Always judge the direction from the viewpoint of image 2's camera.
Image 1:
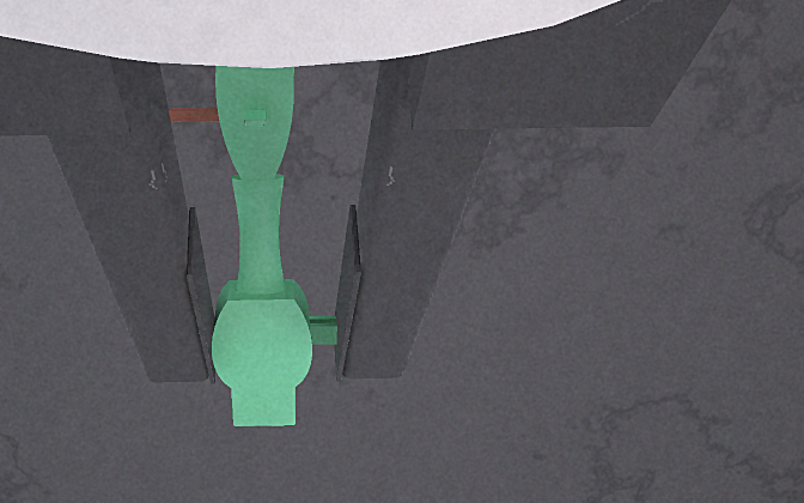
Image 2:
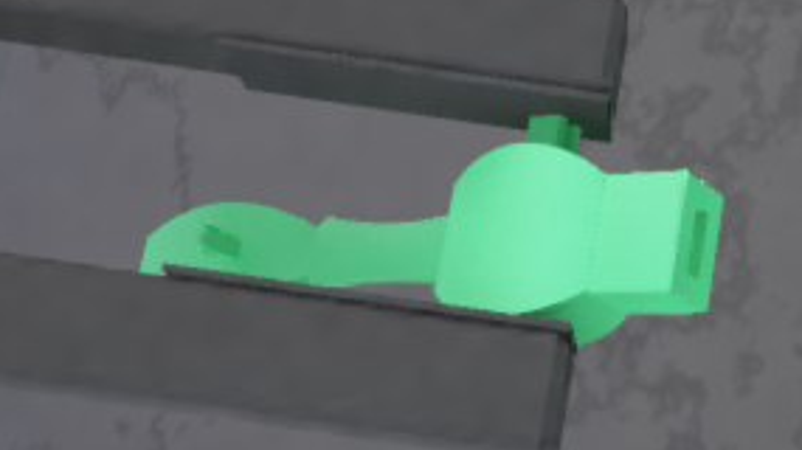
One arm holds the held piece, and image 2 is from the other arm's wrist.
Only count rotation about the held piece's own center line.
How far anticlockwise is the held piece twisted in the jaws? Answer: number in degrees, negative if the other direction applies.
0
